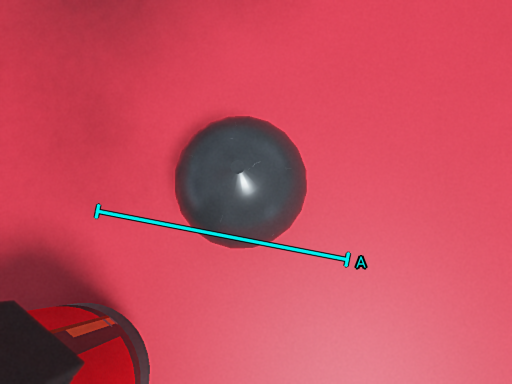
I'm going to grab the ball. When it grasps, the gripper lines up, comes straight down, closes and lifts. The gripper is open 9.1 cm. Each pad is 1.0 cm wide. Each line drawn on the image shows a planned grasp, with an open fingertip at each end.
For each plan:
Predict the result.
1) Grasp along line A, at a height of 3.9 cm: It slips out as the fingers close.
